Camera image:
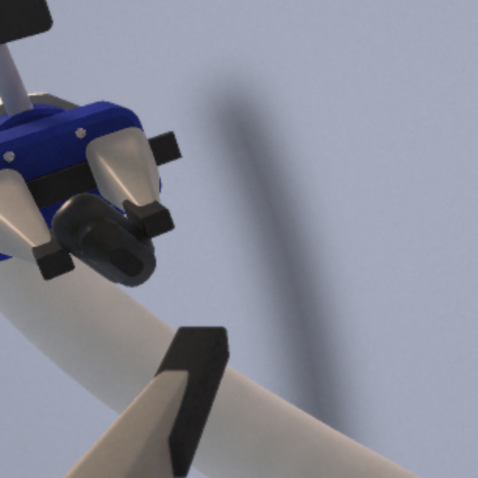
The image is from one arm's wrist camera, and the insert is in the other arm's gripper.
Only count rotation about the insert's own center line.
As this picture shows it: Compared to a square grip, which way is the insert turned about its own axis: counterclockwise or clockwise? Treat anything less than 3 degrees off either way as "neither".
counterclockwise
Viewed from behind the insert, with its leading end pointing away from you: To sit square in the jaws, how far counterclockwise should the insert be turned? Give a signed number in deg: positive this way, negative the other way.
28
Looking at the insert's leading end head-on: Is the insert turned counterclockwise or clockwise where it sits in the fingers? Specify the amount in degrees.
28 degrees counterclockwise
